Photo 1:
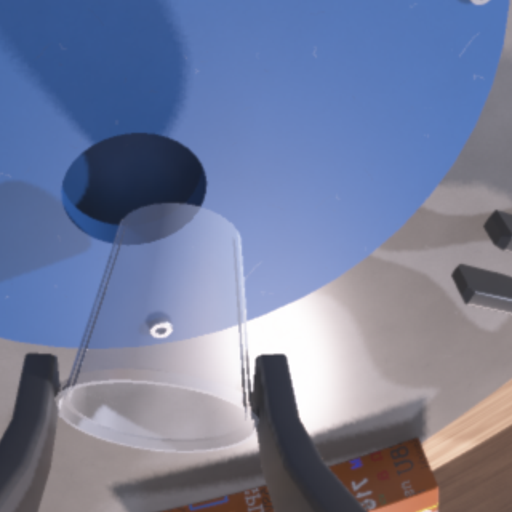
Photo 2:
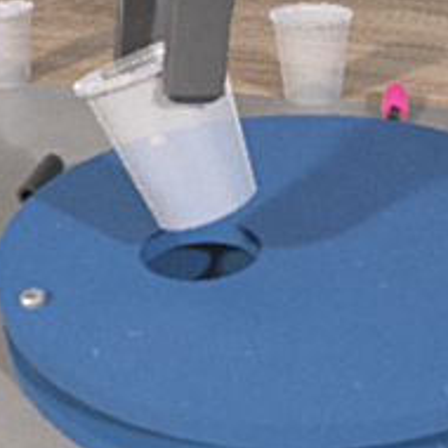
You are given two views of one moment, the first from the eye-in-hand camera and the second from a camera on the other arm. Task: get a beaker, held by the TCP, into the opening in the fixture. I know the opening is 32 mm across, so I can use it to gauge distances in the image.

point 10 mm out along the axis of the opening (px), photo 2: (197, 214)
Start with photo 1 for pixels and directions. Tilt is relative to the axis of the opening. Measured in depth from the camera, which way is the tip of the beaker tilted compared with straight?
Toward the camera
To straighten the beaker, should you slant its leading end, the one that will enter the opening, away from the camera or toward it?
away
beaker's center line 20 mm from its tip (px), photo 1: (168, 326)
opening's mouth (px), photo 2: (200, 249)
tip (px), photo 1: (179, 239)
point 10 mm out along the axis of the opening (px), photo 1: (139, 222)
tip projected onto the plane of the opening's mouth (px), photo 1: (168, 189)
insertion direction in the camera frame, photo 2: [0.07, 0.90, 0.44]
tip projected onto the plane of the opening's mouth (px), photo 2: (211, 262)
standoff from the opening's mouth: 16.0 mm
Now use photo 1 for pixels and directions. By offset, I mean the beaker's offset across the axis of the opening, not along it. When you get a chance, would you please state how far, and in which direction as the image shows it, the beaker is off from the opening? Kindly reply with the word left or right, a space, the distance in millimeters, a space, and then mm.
right 7.5 mm
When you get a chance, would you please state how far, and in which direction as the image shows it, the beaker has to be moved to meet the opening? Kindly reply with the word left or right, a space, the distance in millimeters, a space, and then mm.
left 7.5 mm
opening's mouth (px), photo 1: (134, 192)
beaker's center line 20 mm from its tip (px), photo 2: (177, 131)
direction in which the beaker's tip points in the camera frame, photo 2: [0.36, 0.89, 0.29]
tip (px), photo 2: (207, 205)
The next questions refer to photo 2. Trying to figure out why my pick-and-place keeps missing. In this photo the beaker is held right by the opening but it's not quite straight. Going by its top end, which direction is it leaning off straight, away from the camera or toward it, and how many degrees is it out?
Away from the camera, 8°
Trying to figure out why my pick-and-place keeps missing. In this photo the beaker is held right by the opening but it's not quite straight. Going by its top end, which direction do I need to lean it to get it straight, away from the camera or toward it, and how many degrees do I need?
Toward the camera, 8°
